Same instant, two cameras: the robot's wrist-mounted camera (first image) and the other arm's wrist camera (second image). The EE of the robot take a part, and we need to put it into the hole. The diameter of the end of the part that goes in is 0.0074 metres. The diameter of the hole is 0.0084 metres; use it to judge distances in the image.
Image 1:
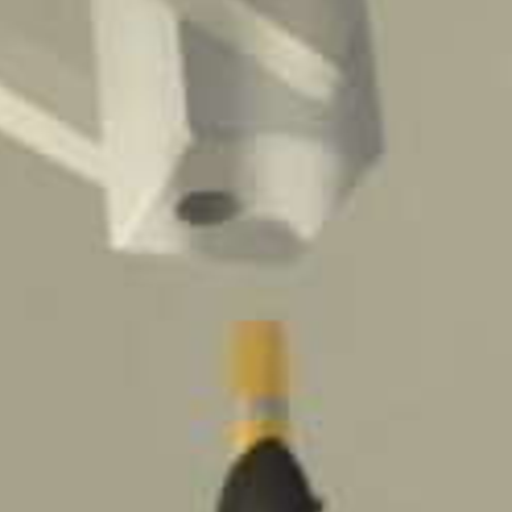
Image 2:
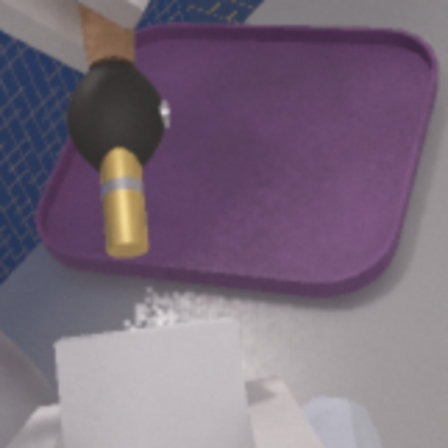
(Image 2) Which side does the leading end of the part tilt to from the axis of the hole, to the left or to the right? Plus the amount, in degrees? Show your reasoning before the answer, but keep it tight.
Leading end at [127, 250]
30 mm back along its center line: [113, 92]
If it were straight, that would be at [111, 97]
The difference has a component of 3.2 px to the right
At about 5.54 px/mm, that's 3.2 / 5.54 = 0.6 mm
Its back end leans asin(0.6 / 30) = 1° that way, so its leading end points to the left
Answer: left, 1°
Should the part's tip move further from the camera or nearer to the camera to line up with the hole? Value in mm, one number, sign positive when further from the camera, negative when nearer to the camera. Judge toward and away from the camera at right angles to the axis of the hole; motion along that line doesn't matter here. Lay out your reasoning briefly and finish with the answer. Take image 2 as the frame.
Image 2: leading end at [127, 250], hole at [156, 340]
Image 1: leading end at [256, 331], hole at [208, 208]
Let g be the gap along the axis, d the offset away from image 2's camera, and s the offset to the right in image 2
s ≈ -3.2 mm
In image 2 it looks 16.0 mm out along the axis: 0.95 g - 0.31 d = 16.0
In image 1 it looks 4.3 mm across the axis (right is positive): 0.94 d - 0.34 s = 4.3
Solving: g = 18.0 mm, d = 3.4 mm
Answer: -3.4
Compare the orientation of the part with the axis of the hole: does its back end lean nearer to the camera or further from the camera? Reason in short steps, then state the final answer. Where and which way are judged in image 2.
Leading end at [127, 250]
30 mm back along its center line: [113, 92]
If it were straight, that would be at [111, 97]
The difference has a component of 4.9 px nearer to the camera
At about 2.99 px/mm, that's 4.9 / 2.99 = 1.6 mm
Its back end leans asin(1.6 / 30) = 3° that way, so its leading end points further from the camera
Answer: nearer
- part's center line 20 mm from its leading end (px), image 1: [262, 487]
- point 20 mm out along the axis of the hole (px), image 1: [223, 356]
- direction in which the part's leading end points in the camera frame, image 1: [-0.04, -0.97, 0.23]
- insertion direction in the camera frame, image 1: [-0.10, -0.97, 0.23]
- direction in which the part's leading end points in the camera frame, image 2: [0.09, 0.98, -0.20]
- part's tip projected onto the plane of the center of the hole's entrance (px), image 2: [138, 348]
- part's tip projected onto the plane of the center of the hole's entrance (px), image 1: [242, 197]
